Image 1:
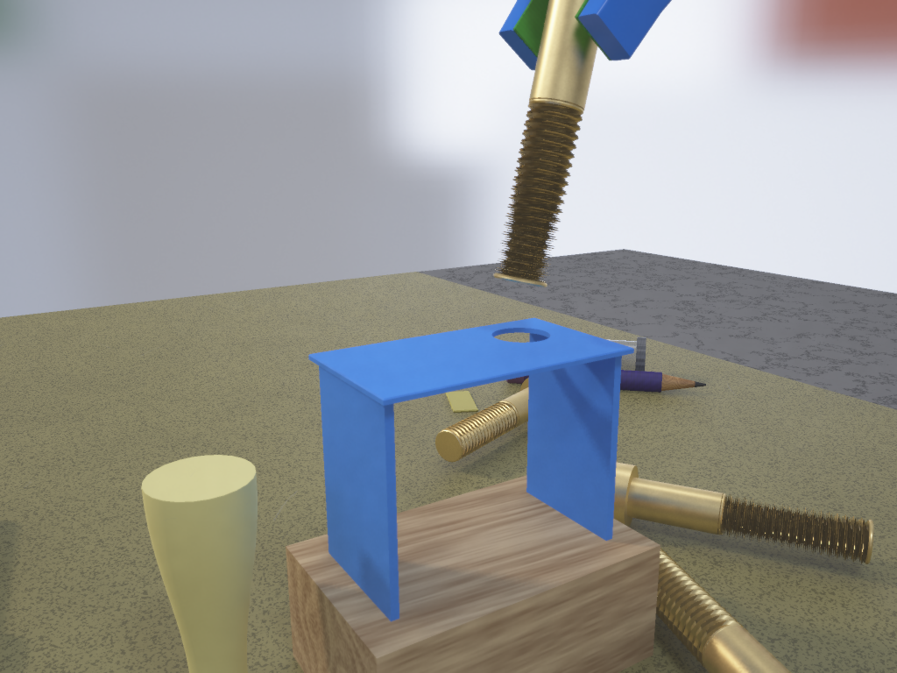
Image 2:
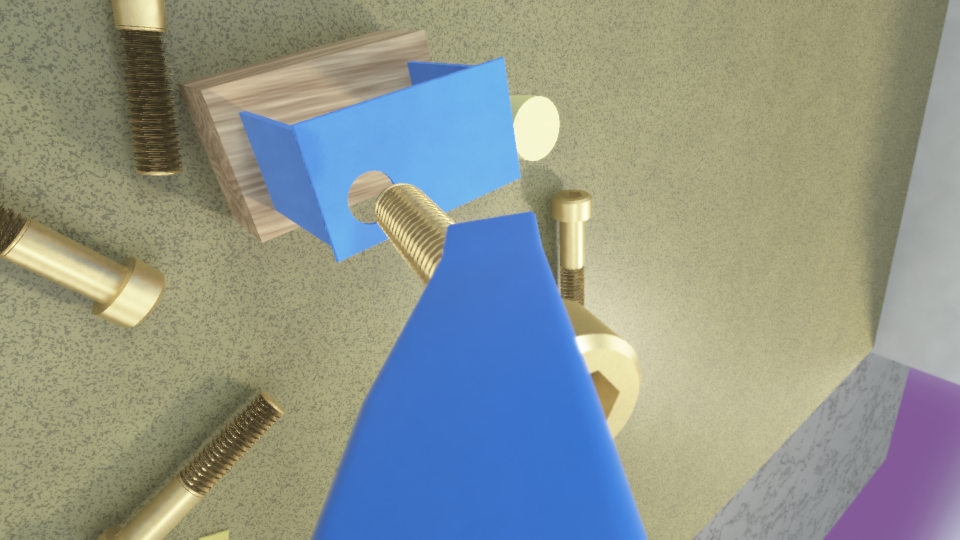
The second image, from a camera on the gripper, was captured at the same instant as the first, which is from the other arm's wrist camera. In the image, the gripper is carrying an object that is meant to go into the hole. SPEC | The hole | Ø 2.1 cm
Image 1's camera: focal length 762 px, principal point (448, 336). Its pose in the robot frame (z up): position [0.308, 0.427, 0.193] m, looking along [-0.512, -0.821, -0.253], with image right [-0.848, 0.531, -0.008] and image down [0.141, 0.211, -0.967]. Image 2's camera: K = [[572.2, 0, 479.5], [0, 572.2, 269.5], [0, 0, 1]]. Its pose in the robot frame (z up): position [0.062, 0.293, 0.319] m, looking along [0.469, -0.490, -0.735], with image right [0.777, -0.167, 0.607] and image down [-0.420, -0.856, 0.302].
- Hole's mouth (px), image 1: (521, 334)
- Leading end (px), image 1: (519, 282)
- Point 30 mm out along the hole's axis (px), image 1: (522, 251)
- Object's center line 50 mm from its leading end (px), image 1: (549, 140)
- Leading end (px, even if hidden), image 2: (400, 208)
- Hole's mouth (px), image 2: (372, 197)
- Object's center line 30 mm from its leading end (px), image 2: (427, 238)
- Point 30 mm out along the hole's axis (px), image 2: (413, 216)
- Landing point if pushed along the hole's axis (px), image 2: (375, 197)
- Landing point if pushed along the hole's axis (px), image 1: (519, 335)
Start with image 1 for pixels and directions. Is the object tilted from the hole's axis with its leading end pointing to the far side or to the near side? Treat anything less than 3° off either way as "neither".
Near side
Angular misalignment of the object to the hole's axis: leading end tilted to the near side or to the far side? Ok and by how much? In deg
Near side, 9°
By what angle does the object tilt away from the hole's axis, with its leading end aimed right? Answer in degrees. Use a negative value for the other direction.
-11
